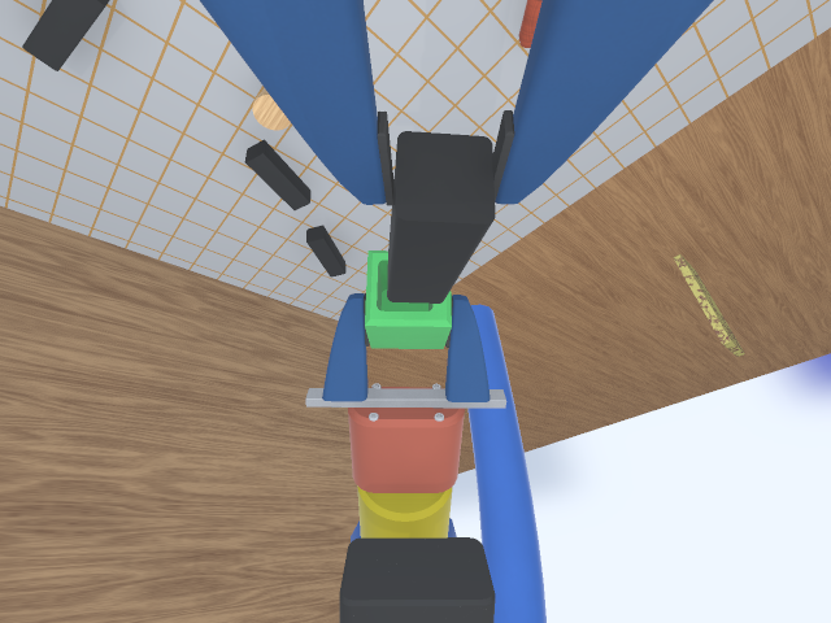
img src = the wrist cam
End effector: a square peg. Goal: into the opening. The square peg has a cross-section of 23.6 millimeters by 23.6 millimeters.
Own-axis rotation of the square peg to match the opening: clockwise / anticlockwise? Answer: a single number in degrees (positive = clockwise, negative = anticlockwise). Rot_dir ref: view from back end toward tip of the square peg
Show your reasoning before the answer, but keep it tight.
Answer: Across its tip, its midline runs from (387, 274) to (444, 276)
Matched to the opening, that would run from (387, 274) to (444, 276)
So it's rolled about 0°
So: 0

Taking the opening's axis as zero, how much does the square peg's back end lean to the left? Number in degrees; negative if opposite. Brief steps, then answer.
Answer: Tip at (416, 275)
50 mm back along its center line: (431, 223)
If it were straight, that would be at (421, 207)
The difference has a component of 11.2 px to the right
At about 3.33 px/mm, that's 11.2 / 3.33 = 3.4 mm
Its back end leans asin(3.4 / 50) = 4° that way, so its tip points to the left
So: -4

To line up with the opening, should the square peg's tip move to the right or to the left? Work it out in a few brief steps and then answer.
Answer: Tip at (416, 275), opening at (405, 285)
Gap along the axis ≈ 12.4 mm
Pushed straight in, it lands at (415, 286)
Its miss has a component of 10.3 px to the right
Scale that way ≈ 2.27 px/mm
Offset = 10.3 / 2.27 = 4.5 mm
So: left

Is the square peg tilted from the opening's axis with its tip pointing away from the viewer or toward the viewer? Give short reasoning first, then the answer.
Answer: If it were straight, the square peg would be seen about 24° from end-on
It's seen about 19° from end-on
Its back end leans 24 - 19 = 5° toward the viewer, so its tip points away from the viewer
So: away

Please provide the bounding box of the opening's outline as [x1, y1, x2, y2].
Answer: [376, 259, 433, 311]

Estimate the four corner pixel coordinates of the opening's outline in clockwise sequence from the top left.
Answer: (378, 259), (432, 260), (433, 311), (376, 311)

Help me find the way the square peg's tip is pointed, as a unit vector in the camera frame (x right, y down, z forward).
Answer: [-0.09, 0.23, 0.97]

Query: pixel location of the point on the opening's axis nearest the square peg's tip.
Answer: (405, 273)
